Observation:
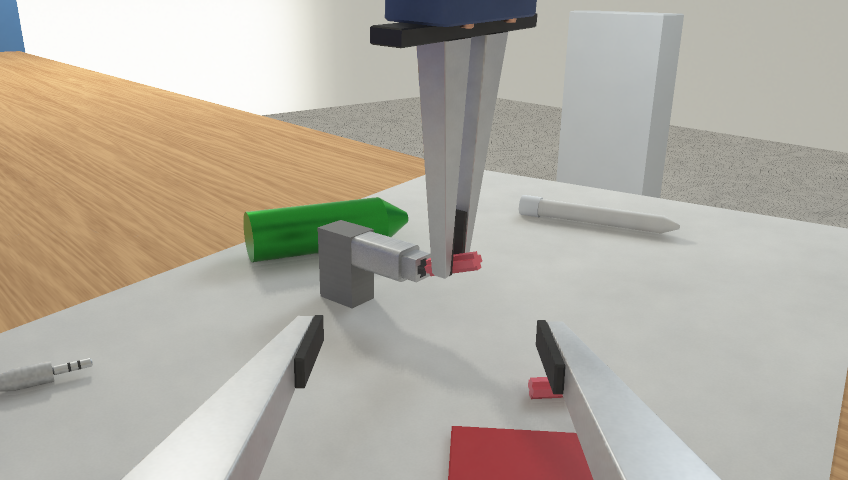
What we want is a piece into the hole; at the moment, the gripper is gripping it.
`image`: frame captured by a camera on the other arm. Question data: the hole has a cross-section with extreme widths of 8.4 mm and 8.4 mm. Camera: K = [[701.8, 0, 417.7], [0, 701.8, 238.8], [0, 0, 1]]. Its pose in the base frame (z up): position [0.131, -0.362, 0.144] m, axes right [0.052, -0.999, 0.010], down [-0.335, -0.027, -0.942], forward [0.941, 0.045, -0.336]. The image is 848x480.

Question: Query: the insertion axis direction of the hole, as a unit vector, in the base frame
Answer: [0.59, 0.81, 0.00]
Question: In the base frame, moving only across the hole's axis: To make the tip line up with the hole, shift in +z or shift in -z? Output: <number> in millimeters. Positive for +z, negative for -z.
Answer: -1
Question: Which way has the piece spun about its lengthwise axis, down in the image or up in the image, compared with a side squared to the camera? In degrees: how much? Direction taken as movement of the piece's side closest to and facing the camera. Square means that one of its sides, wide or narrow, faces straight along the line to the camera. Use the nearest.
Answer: down, 15°
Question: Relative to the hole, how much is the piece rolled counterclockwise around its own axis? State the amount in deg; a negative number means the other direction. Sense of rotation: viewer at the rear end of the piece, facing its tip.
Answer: 3
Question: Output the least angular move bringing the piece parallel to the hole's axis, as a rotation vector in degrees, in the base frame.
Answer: [16, -12, -6]
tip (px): (429, 267)
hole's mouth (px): (423, 267)
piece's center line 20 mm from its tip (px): (468, 261)
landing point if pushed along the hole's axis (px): (423, 265)
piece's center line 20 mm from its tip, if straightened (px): (467, 278)
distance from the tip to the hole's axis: 1 mm
